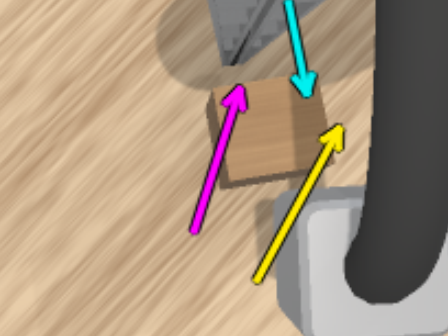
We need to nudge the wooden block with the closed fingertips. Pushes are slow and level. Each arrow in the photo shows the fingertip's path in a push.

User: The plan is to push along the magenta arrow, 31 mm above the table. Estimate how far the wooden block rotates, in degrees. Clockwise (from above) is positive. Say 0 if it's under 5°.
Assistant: 21
